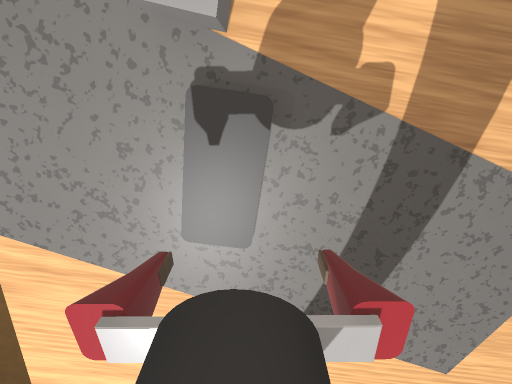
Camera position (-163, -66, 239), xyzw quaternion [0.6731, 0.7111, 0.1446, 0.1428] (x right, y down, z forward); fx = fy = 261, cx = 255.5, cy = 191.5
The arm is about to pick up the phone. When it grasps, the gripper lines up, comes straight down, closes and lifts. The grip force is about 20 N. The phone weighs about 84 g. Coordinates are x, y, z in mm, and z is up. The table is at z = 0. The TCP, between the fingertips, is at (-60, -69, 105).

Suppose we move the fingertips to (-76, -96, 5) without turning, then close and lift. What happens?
It's held firmly, and lifts cleanly.

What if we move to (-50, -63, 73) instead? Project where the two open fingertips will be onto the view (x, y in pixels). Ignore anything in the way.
(194, 241) and (314, 240)

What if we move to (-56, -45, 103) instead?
(211, 262) and (352, 261)

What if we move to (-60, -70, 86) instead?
(179, 240) and (310, 238)

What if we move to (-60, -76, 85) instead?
(171, 238) and (301, 237)

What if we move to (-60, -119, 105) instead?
(91, 253) and (236, 251)

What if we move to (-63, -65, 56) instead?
(195, 216) and (309, 214)

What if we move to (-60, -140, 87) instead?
(78, 235) and (209, 234)
